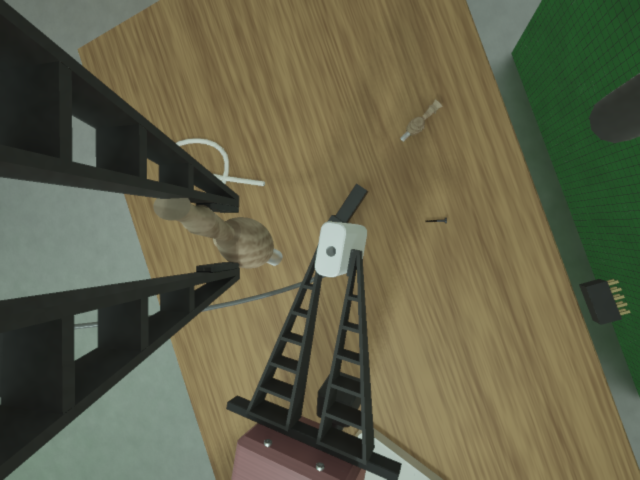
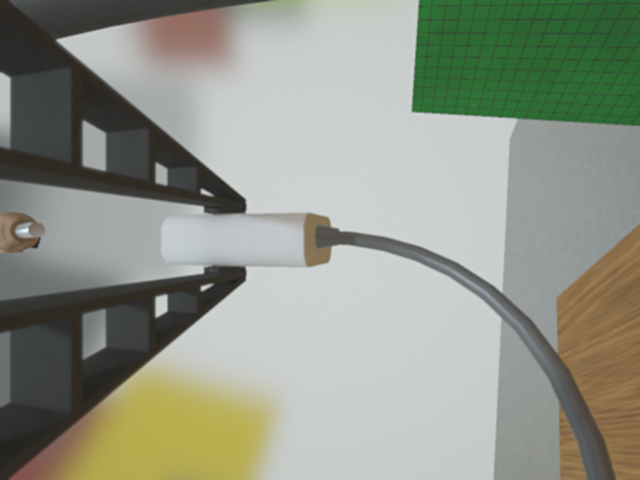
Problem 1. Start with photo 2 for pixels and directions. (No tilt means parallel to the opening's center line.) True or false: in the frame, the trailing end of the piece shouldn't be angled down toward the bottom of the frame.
True
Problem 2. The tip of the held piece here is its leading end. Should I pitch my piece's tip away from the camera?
Yes.
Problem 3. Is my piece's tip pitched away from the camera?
No.
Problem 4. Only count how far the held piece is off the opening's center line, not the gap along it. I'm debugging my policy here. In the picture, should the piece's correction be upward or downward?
Downward
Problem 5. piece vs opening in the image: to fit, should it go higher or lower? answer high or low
low
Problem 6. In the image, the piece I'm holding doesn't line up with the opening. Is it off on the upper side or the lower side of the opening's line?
upper
